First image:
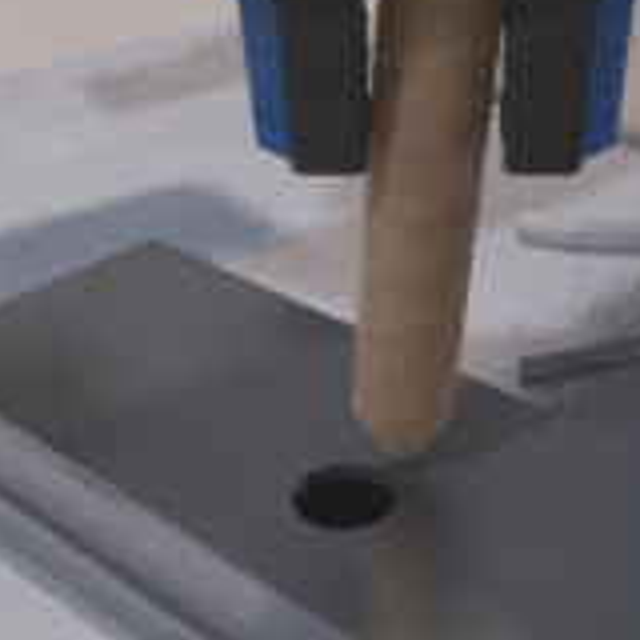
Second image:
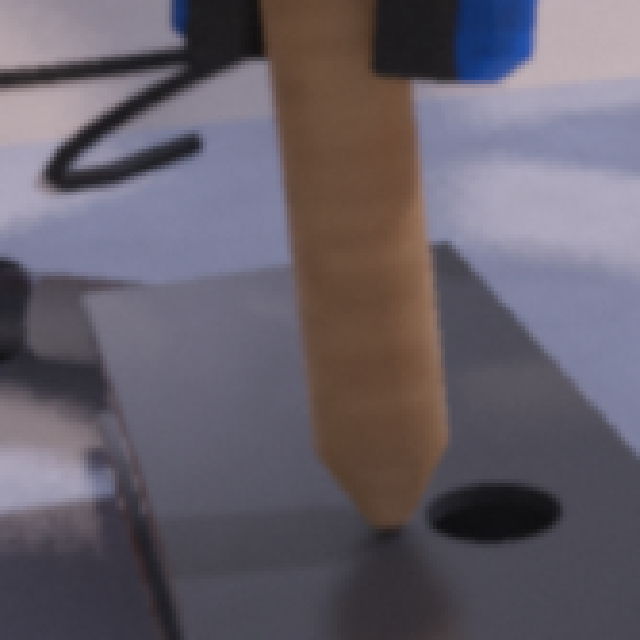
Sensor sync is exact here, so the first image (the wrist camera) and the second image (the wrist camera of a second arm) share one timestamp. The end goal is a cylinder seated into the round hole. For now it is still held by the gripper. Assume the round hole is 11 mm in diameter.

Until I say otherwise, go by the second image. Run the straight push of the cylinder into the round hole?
Not yet. Swing the cylinder's tail end 2° to the right and 6° nearer to the camera, pivoting on its lower end. Move the cylinder 8.3 mm to the right and 2.0 mm further from the camera. Then push it straight in.
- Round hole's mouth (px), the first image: (345, 495)
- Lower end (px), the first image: (398, 451)
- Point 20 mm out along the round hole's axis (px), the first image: (335, 328)
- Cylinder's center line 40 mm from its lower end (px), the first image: (432, 98)
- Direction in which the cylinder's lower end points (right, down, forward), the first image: [-0.09, 0.78, 0.62]
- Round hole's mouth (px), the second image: (493, 512)
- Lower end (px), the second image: (389, 519)
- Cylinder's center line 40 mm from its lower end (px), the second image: (334, 15)
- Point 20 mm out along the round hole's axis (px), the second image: (480, 277)
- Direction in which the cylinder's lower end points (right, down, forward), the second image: [0.12, 0.96, 0.25]
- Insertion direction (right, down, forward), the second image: [0.09, 0.93, 0.36]
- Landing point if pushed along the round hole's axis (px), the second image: (390, 529)
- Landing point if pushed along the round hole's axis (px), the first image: (398, 458)

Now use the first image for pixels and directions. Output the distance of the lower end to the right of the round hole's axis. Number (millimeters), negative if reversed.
5.8
